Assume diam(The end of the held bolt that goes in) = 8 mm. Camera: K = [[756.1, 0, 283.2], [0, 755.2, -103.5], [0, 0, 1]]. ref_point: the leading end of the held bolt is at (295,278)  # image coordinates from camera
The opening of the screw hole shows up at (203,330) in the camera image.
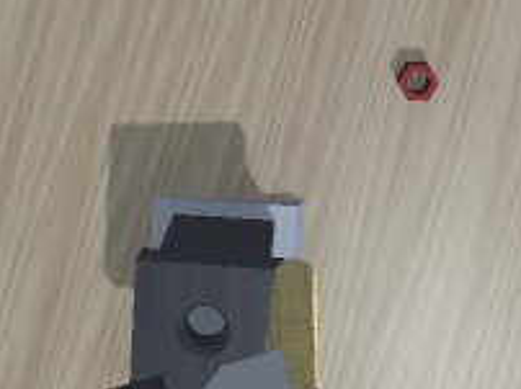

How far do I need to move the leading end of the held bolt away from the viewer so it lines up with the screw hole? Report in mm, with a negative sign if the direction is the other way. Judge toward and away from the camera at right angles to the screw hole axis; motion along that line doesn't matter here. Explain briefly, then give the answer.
Tip at (295,278), screw hole at (203,330)
Gap along the axis ≈ 37.5 mm
Pushed straight in, it lands at (298,194)
Its miss has a component of 150.2 px toward the viewer
Scale that way ≈ 4.27 px/mm
Offset = 150.2 / 4.27 = 35.2 mm
So: 35.2
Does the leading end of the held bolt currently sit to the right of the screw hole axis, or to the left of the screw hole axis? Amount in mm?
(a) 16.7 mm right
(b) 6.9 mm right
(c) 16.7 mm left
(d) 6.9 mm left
a
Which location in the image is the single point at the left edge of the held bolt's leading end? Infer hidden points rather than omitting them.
(274,274)
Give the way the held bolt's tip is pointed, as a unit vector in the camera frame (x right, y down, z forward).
[0.04, -0.01, 1.00]
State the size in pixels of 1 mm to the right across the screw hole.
4.3
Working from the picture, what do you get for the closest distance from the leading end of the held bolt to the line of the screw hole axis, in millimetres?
38.9
